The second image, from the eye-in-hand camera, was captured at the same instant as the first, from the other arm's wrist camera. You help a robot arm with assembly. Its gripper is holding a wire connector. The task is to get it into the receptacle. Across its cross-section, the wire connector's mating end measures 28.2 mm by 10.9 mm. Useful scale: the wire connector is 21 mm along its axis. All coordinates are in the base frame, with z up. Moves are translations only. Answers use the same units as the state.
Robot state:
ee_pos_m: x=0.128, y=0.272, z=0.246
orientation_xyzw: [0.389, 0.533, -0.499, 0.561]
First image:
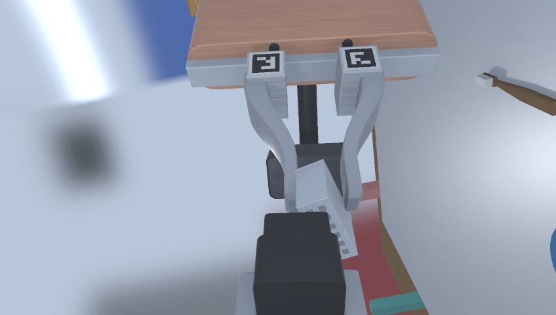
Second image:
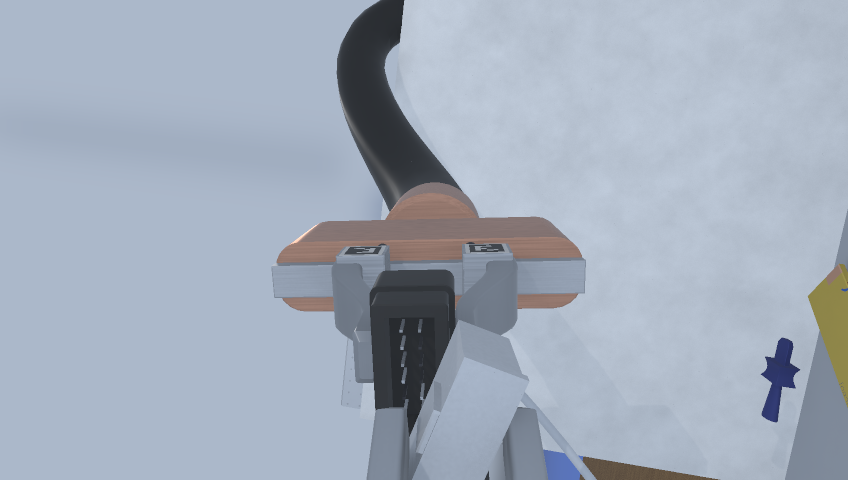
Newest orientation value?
[0.389, 0.533, -0.499, 0.561]
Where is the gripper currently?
x=0.128, y=0.272, z=0.246
